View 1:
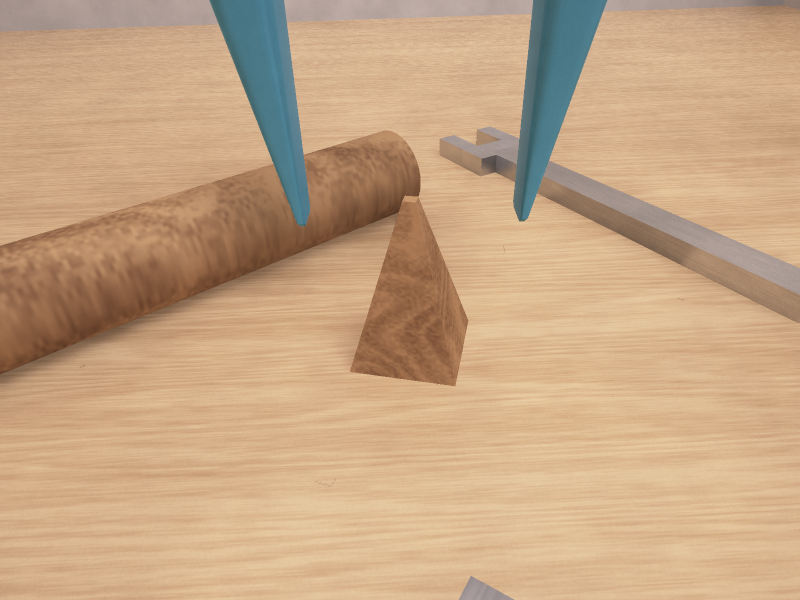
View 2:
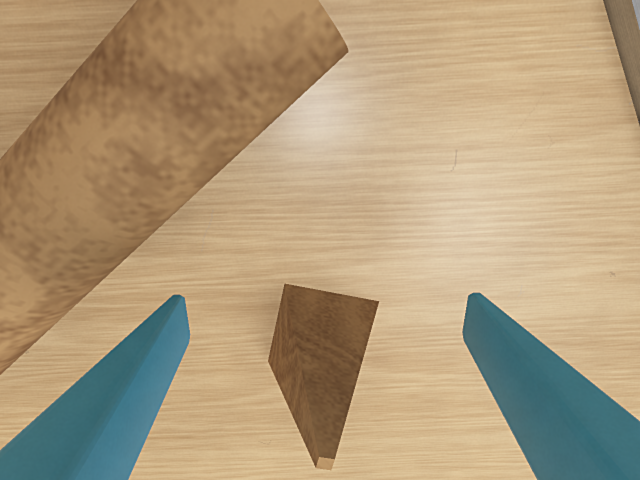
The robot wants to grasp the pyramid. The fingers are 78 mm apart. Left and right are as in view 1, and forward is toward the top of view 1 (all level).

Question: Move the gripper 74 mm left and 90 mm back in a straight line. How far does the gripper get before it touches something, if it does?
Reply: About 50 mm
